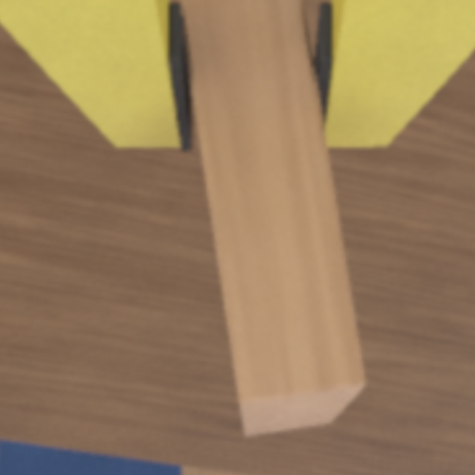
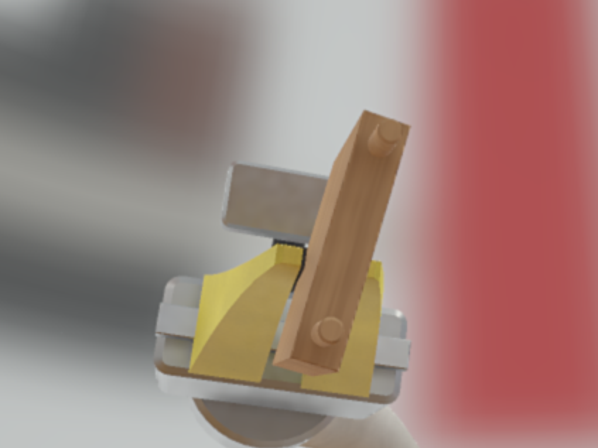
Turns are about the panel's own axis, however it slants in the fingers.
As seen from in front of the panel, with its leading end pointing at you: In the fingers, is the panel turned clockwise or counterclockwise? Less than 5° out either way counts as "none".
Clockwise
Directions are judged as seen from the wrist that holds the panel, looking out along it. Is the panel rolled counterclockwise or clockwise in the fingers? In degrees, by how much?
8.3° counterclockwise
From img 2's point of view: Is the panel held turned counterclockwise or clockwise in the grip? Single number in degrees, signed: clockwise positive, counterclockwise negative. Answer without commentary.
8.3
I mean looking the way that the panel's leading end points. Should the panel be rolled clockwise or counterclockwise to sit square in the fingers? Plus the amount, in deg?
8.3° clockwise
